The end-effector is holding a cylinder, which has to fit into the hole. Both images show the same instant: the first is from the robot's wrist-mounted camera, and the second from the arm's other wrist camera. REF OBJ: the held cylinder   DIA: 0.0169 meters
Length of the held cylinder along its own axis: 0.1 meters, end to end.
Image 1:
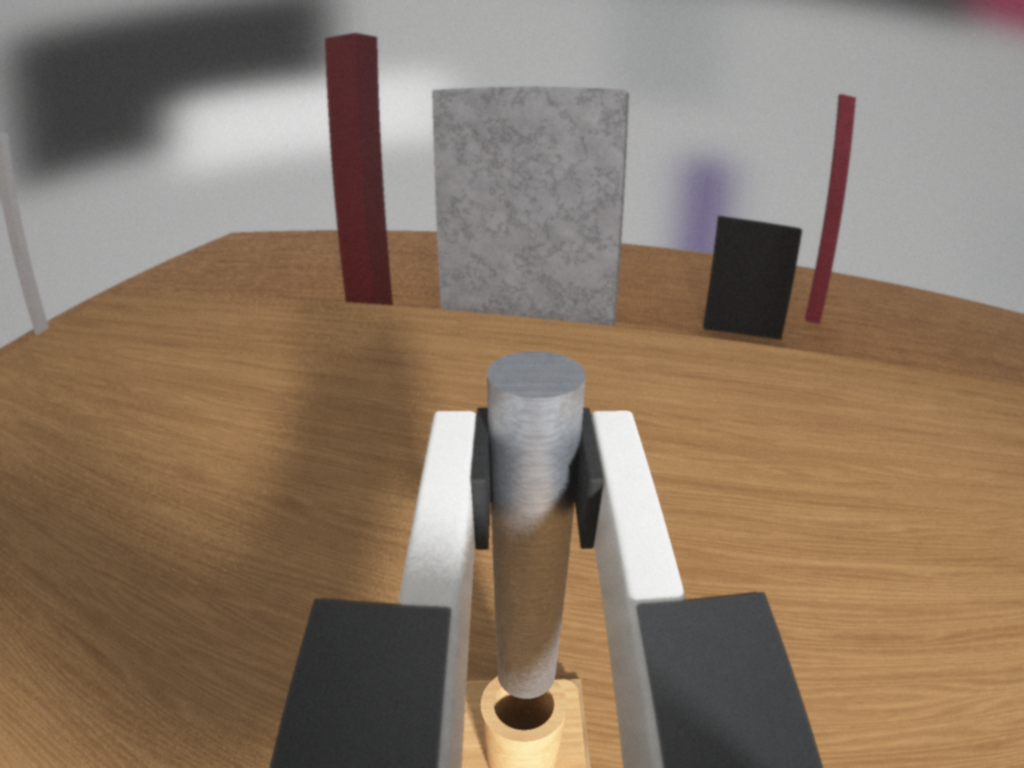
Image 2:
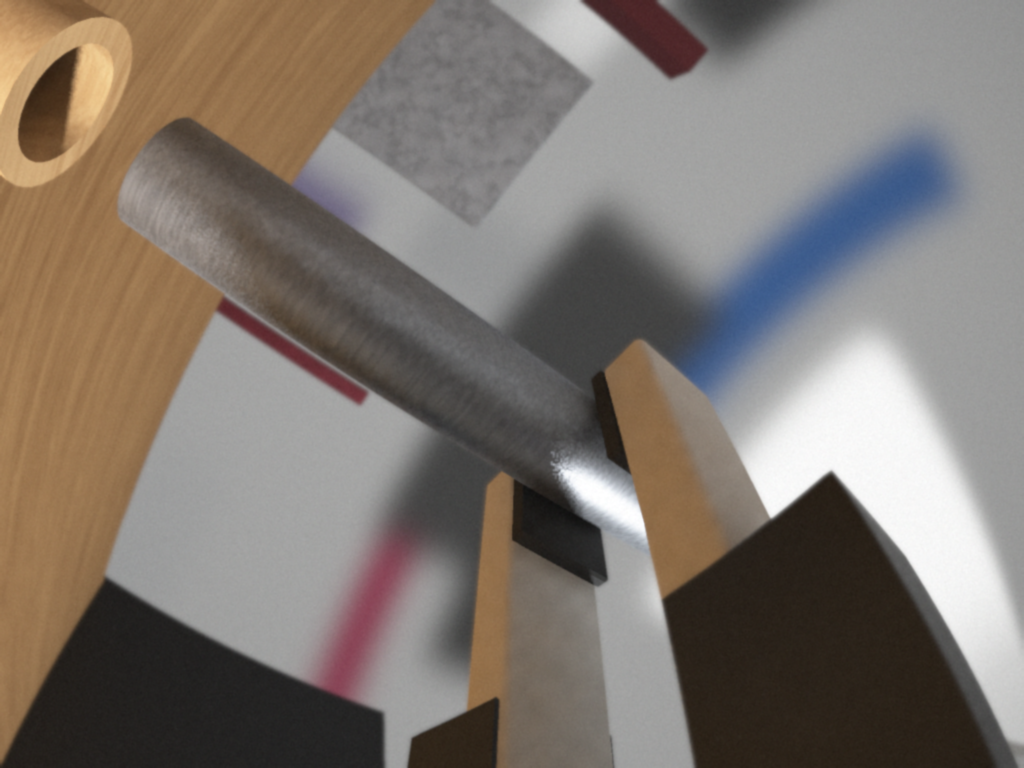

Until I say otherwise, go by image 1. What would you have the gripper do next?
It's lined up and straight, so slide it straight in.
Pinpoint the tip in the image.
(526, 674)
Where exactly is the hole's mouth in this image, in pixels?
(524, 704)
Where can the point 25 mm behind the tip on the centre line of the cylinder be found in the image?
(528, 628)
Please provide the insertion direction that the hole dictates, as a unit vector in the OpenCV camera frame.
[0.00, 0.87, 0.49]
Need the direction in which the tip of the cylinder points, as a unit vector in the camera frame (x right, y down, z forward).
[0.00, 0.87, 0.49]
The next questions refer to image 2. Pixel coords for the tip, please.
(158, 170)
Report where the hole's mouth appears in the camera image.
(67, 104)
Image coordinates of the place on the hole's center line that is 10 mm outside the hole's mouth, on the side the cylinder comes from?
(107, 132)
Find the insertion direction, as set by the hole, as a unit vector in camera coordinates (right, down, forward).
[-0.78, -0.53, -0.33]
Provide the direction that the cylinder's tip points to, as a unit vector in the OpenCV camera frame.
[-0.78, -0.53, -0.33]
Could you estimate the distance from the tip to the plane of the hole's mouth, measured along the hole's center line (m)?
0.0212
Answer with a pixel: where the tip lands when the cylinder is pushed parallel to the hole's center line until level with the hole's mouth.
(66, 106)
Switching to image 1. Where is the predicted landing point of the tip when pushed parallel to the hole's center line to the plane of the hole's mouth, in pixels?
(525, 704)
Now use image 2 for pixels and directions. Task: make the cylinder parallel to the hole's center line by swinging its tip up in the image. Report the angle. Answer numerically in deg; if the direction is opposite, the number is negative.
0
